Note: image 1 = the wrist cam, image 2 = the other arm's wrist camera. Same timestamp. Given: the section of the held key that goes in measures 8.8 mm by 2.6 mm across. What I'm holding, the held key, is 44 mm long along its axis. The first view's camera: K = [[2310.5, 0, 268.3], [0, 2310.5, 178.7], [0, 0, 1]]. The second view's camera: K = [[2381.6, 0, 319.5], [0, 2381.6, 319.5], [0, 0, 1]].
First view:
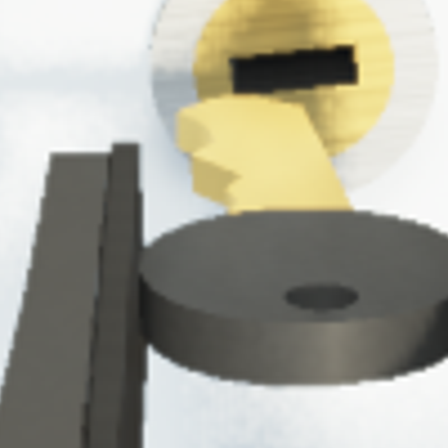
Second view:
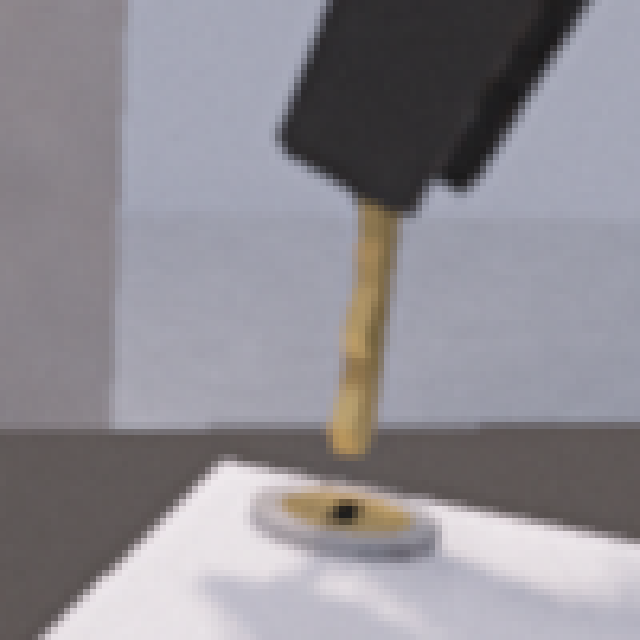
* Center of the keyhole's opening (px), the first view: (294, 70)
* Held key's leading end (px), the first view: (233, 114)
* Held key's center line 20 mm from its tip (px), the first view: (270, 205)
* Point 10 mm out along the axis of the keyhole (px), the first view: (295, 117)
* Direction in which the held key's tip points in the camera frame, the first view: [-0.13, -0.31, 0.94]
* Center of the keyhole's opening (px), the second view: (346, 512)
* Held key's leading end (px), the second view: (349, 452)
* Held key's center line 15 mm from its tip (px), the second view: (366, 312)
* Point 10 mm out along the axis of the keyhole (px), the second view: (359, 424)
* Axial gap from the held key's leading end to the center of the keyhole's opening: 7.9 mm
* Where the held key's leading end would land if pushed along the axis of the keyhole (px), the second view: (338, 522)
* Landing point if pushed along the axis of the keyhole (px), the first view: (235, 77)
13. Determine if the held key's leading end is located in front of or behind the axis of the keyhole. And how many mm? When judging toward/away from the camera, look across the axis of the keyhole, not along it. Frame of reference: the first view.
Behind, 0.6 mm
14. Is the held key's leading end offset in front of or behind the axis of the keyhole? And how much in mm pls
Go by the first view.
Behind, 0.6 mm
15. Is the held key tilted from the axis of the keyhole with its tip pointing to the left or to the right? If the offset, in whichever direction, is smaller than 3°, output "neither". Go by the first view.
Left
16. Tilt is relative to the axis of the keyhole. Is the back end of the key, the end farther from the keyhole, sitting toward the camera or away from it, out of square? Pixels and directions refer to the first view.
Toward the camera
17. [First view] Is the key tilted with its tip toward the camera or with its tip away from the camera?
It's tilted 4° with its tip away from the camera.
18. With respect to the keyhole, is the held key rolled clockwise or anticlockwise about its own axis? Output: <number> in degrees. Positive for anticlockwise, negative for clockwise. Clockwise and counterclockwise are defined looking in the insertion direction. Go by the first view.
-7
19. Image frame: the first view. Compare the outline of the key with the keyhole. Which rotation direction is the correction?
Counterclockwise
